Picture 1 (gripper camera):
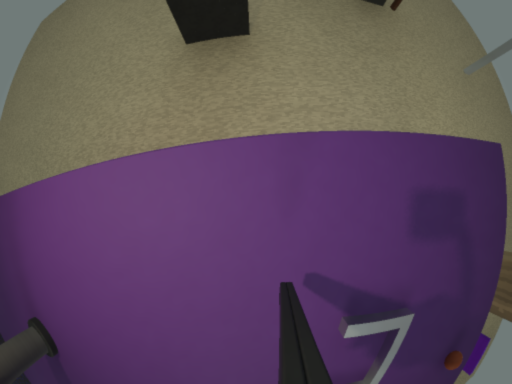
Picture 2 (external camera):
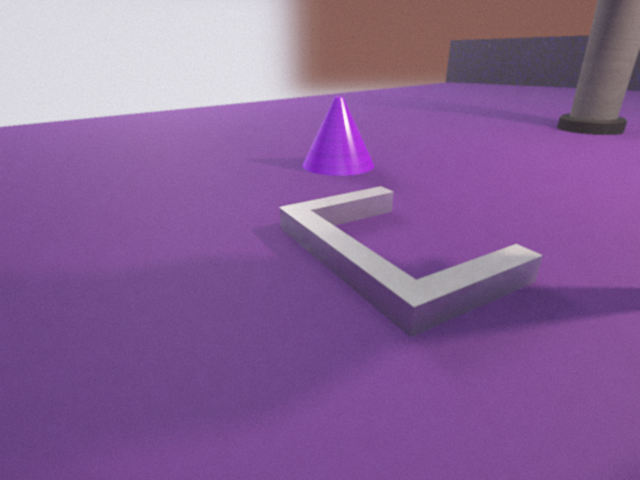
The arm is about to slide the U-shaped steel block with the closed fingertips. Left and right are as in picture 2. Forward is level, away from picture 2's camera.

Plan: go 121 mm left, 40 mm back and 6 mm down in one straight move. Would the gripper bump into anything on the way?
No
